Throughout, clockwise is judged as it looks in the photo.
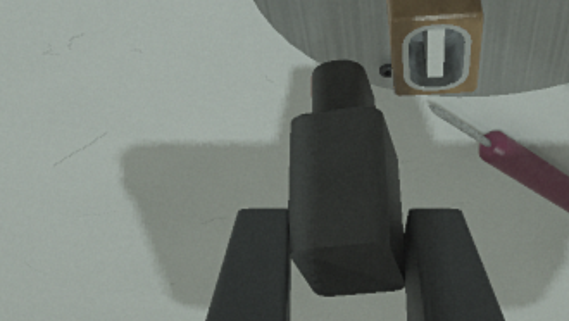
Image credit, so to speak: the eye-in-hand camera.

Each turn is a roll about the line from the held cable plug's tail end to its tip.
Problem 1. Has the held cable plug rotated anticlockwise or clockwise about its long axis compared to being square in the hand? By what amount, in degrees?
14° anticlockwise
